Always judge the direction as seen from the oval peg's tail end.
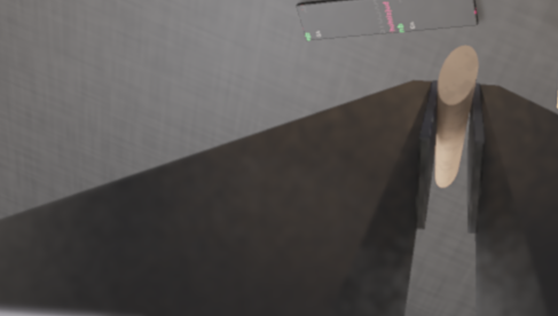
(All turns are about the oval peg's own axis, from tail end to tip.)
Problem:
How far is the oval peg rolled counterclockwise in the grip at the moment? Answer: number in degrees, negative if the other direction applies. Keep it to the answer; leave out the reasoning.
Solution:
-15
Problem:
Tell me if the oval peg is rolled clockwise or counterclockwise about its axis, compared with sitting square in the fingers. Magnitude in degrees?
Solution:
15° clockwise
